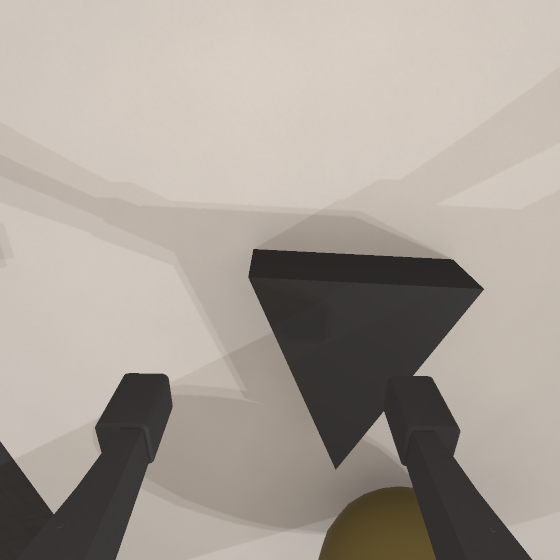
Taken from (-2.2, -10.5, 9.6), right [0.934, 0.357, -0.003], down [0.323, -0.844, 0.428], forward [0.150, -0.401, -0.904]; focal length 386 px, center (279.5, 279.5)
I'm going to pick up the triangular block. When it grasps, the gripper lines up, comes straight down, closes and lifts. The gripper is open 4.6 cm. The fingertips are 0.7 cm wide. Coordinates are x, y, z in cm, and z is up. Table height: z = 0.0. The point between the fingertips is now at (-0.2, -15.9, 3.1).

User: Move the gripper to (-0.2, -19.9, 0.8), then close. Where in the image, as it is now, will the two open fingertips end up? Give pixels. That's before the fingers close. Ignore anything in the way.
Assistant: (159, 433) and (307, 435)

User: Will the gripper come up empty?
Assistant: Yes.
